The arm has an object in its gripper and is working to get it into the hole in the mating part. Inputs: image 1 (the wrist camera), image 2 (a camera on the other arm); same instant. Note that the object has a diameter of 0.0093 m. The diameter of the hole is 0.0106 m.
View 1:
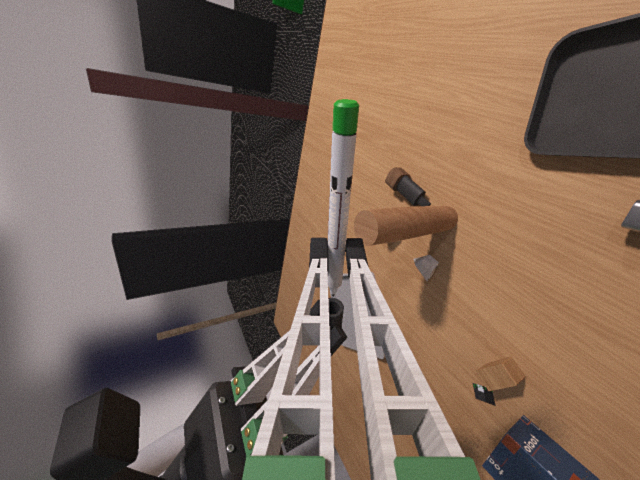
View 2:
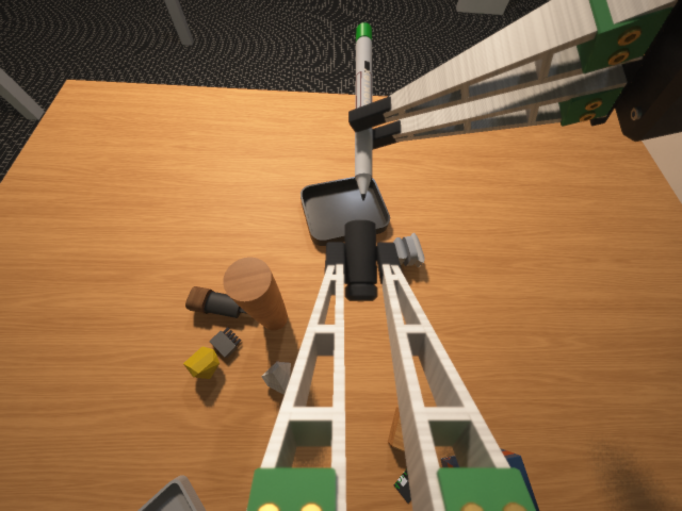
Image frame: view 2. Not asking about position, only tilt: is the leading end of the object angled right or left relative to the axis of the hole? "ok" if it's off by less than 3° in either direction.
ok
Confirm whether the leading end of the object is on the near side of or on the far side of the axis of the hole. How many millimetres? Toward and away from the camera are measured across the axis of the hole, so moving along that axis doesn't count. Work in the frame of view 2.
Near side, 0.6 mm
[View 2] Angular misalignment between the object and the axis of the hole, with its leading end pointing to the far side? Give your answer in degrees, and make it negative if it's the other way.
0.5
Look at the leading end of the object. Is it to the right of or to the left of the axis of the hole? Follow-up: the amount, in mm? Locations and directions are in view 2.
Right, 1.9 mm
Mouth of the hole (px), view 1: (331, 306)
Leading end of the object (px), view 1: (333, 296)
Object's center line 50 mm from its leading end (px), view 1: (337, 231)
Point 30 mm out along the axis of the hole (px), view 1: (334, 273)
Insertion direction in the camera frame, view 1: [-0.01, 0.79, 0.61]
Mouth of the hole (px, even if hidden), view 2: (360, 224)
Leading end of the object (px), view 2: (363, 200)
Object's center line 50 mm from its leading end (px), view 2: (363, 115)
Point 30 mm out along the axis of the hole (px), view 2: (359, 170)
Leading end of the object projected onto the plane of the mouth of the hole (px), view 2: (363, 224)
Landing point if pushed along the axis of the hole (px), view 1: (332, 309)
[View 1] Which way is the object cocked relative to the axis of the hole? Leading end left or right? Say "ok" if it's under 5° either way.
ok
